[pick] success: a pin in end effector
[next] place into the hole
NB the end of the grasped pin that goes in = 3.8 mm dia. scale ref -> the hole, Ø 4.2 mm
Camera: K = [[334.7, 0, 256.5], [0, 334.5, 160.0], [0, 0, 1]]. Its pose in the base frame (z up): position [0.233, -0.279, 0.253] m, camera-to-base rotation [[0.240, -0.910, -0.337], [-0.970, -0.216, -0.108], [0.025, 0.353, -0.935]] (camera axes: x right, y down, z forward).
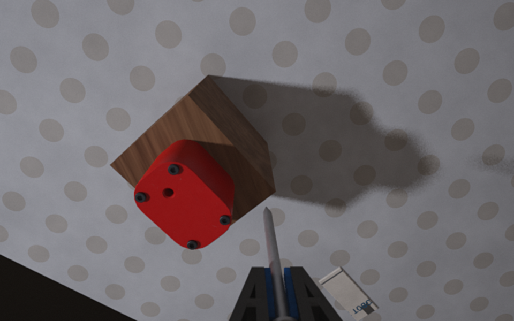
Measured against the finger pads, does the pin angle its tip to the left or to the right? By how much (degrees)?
1.2° left
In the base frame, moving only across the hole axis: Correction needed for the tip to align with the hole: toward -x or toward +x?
-x
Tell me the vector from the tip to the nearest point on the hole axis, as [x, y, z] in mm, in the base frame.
[-6.7, 41.8, 0.0]
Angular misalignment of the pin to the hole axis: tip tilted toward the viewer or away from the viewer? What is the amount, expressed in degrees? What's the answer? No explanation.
0.2° toward
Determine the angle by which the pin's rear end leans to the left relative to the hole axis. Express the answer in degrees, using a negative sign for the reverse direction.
-1.3
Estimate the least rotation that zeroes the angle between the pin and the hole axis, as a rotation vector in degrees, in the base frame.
[-1, 0, 0]
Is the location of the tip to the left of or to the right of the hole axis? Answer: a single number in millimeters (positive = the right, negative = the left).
42
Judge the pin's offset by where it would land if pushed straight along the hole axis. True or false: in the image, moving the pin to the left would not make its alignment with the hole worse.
True
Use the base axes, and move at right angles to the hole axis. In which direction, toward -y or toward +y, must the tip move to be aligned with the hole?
+y
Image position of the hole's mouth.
(168, 193)
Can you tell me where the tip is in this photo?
(266, 207)
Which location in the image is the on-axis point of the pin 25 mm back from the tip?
(271, 241)
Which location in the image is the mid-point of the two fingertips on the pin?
(276, 272)
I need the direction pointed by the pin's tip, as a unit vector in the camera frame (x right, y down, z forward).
[-0.05, -0.36, 0.93]
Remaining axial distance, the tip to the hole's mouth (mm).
7 mm
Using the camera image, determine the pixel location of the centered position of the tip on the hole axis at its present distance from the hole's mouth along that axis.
(165, 200)
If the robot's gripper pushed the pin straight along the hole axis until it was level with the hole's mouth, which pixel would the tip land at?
(265, 199)
